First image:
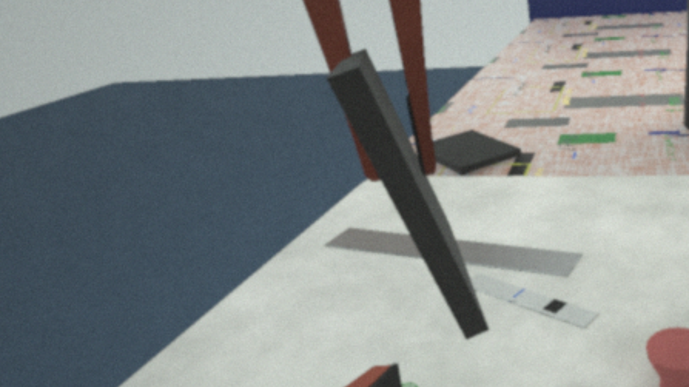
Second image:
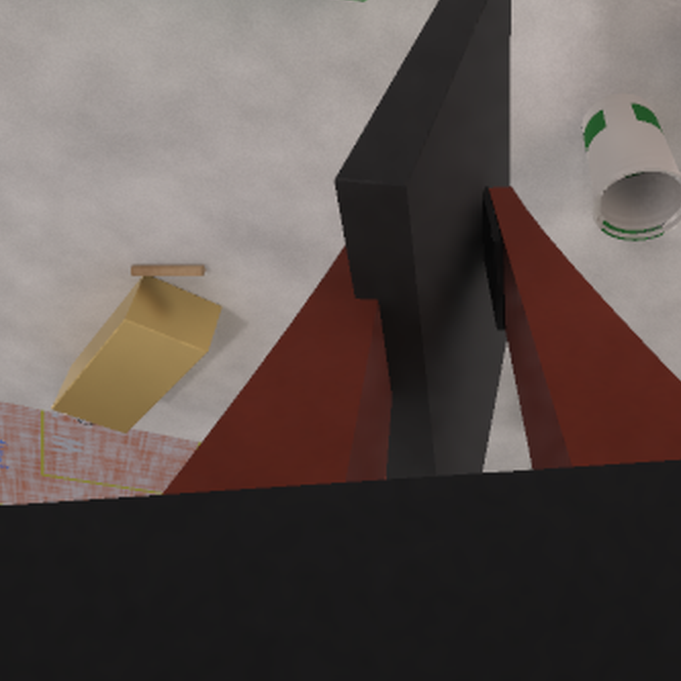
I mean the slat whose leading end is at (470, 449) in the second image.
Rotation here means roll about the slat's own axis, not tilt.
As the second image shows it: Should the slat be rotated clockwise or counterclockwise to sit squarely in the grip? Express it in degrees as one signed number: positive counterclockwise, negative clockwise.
15
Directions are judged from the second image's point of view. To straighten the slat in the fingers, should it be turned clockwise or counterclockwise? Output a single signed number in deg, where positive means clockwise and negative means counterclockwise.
-15
